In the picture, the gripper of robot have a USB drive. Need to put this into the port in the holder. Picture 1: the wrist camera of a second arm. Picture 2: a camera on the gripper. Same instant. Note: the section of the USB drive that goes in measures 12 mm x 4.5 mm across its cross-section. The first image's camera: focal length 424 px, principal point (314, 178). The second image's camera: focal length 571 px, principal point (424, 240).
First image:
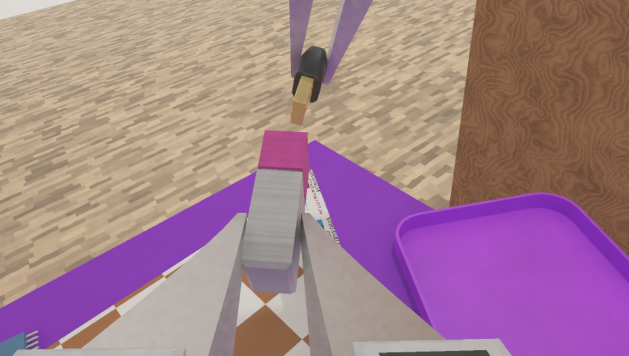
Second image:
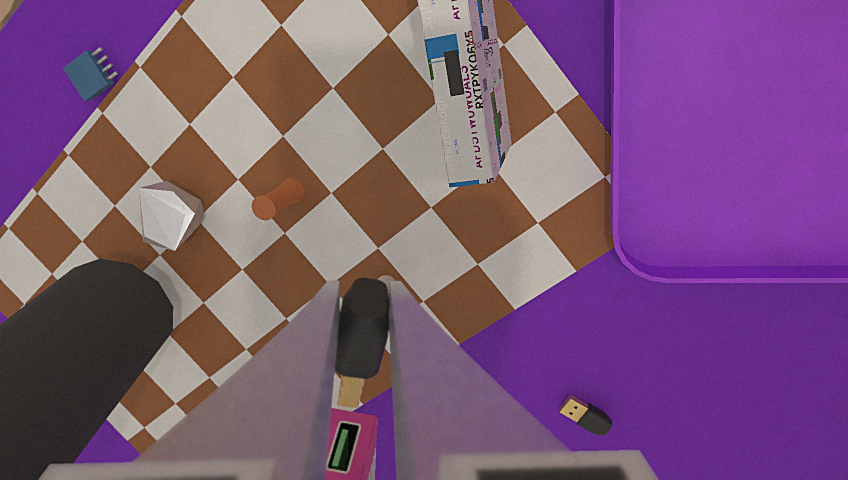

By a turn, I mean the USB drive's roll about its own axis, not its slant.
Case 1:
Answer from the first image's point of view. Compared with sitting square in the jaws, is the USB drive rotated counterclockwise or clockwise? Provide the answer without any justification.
Counterclockwise
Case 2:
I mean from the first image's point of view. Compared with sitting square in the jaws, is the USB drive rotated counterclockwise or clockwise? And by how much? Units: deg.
3° counterclockwise
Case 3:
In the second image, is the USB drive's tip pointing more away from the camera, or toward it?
Away
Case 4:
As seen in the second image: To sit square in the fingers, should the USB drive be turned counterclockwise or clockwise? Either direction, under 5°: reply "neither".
neither
